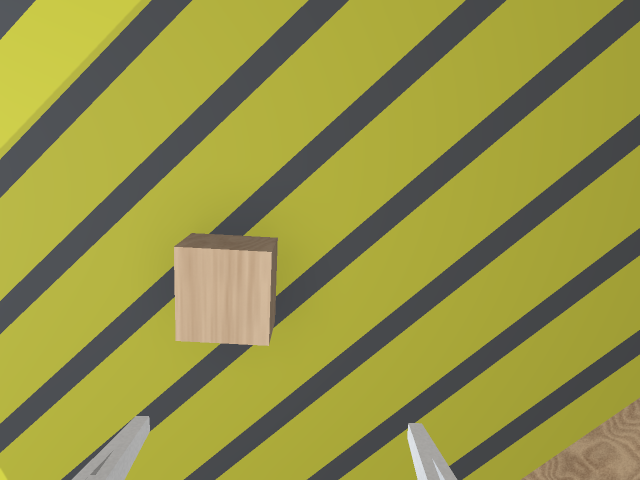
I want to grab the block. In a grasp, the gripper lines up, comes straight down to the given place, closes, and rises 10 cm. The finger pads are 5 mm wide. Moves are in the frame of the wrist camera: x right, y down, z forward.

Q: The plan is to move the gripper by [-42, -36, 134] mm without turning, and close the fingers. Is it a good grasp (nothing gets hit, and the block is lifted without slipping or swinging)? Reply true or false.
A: true
